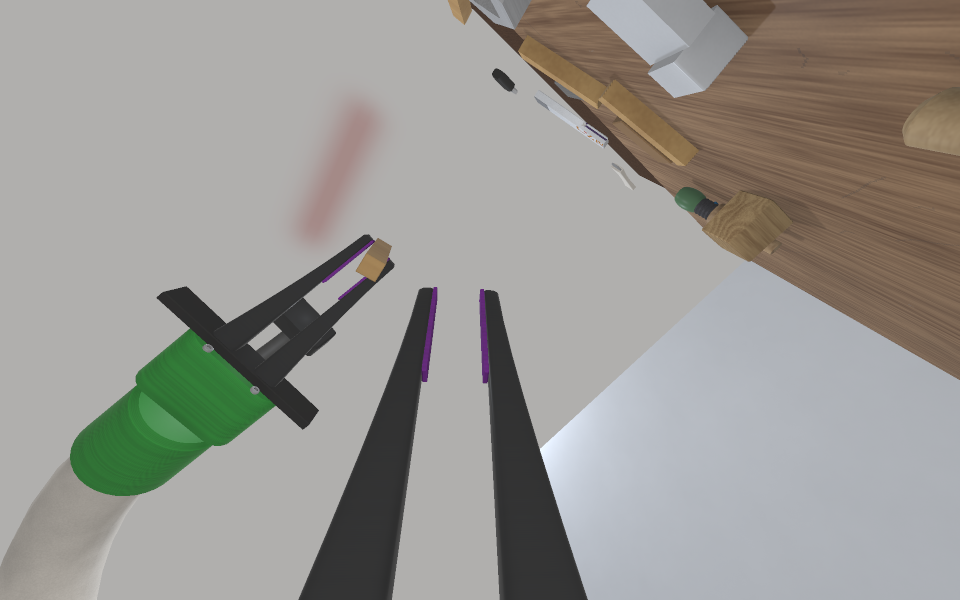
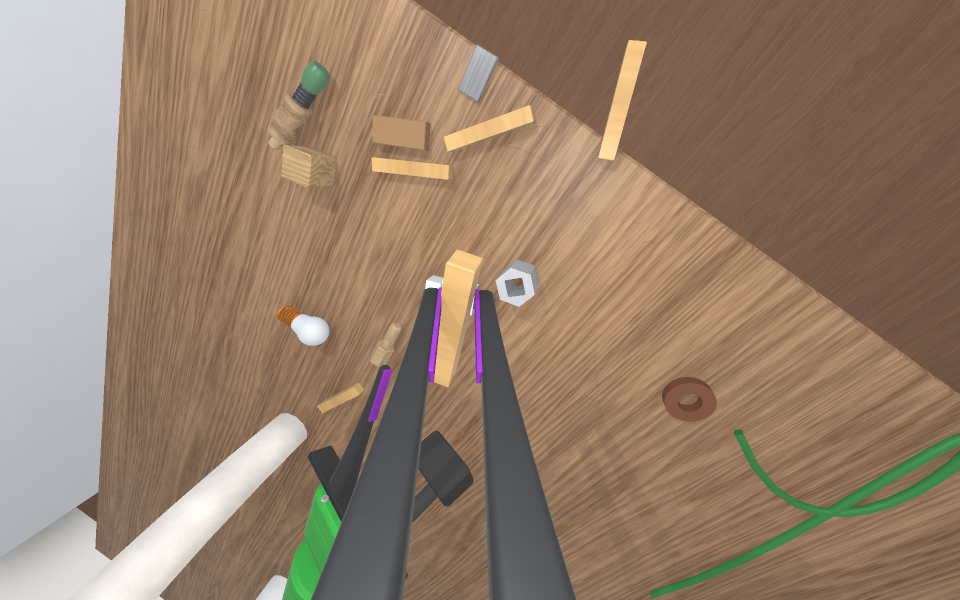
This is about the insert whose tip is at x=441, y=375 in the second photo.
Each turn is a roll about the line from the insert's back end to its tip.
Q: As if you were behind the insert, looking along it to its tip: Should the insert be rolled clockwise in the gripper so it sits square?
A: No

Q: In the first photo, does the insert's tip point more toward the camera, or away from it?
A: Toward

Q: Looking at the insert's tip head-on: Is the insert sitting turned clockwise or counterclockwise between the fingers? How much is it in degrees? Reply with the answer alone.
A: 19 deg counterclockwise

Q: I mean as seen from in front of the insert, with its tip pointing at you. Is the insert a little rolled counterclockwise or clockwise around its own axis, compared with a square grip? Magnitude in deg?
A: 19 deg counterclockwise

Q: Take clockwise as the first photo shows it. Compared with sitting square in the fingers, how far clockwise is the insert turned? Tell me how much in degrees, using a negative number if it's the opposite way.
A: -19
